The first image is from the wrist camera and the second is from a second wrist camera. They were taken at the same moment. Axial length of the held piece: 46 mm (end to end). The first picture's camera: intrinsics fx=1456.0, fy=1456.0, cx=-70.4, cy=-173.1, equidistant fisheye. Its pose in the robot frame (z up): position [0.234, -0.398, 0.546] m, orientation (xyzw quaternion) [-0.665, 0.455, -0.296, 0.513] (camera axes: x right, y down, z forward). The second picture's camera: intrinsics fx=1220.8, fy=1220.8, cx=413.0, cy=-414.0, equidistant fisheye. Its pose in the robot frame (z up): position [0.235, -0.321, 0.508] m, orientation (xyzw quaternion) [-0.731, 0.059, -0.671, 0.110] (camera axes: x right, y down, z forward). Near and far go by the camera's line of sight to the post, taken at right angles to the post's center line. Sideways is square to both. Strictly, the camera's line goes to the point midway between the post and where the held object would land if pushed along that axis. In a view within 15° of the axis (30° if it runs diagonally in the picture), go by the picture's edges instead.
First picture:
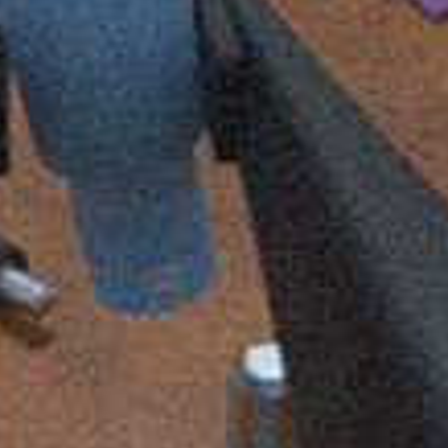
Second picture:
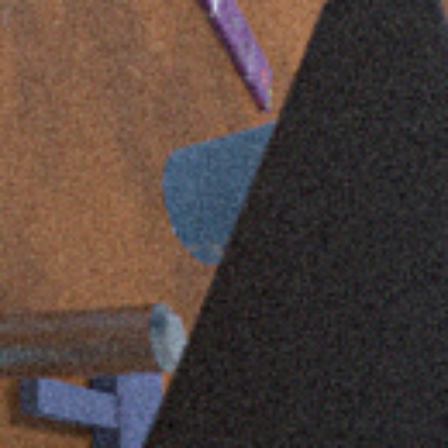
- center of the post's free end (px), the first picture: [268, 361]
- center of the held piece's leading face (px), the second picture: [194, 207]
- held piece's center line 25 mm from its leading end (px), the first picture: [102, 47]
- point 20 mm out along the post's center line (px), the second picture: [375, 314]
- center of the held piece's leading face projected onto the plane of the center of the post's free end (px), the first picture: [154, 314]
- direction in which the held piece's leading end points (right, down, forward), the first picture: [0.25, 0.93, 0.28]
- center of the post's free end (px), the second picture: [175, 336]
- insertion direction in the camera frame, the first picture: [0.07, 0.95, 0.30]
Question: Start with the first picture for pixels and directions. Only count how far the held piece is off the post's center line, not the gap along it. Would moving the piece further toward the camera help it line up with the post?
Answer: Yes
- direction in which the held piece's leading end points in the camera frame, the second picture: [-0.91, 0.40, 0.13]
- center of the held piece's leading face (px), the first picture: [154, 277]
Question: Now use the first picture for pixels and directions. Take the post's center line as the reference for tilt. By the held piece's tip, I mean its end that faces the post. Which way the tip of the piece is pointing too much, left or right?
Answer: It points too much to the right.
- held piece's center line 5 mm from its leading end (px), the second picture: [239, 195]
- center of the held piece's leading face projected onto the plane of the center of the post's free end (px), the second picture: [152, 212]
